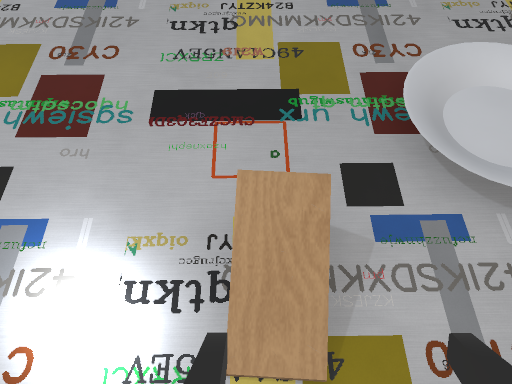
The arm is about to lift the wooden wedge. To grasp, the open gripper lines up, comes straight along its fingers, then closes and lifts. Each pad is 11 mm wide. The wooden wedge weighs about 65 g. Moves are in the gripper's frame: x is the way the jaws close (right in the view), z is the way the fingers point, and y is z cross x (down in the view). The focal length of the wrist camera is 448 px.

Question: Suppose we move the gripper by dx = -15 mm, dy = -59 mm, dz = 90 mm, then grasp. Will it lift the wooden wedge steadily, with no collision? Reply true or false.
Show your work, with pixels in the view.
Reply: Open fingertips: (207, 141) and (355, 142)
Their height above the table: 59 mm
Way in: clear.
Between the pads: nothing. They close 12 mm to the side of it.
Answer: false

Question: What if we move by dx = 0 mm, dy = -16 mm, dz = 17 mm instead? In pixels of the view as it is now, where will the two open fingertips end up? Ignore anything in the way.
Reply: (229, 280) and (432, 281)

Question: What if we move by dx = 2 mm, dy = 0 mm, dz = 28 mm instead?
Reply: (237, 306) and (424, 306)

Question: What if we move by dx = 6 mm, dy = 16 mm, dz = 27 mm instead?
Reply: (246, 342) and (430, 342)

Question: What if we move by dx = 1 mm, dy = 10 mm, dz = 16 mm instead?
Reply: (233, 345) and (430, 345)

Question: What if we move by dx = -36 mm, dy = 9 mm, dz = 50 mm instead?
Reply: (156, 300) and (321, 301)

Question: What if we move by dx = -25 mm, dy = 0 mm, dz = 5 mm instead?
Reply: (156, 335) and (370, 336)

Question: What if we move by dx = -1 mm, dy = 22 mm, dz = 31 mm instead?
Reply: (229, 350) and (408, 350)

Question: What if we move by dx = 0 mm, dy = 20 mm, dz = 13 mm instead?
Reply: (230, 372) and (428, 372)
